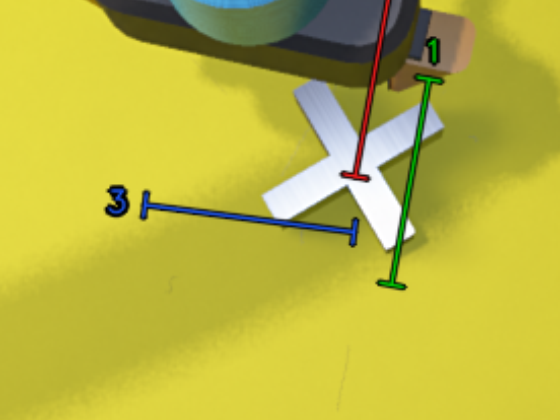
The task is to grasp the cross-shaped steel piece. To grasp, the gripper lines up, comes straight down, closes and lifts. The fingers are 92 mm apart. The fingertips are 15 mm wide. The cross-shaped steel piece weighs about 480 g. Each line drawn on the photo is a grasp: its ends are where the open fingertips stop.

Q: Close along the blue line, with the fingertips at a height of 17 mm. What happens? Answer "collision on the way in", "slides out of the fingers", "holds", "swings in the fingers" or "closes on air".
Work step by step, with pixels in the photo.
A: Open fingertips: (144, 205) and (354, 232)
Way in: a finger hits the cross-shaped steel piece at (367, 215).
Answer: collision on the way in
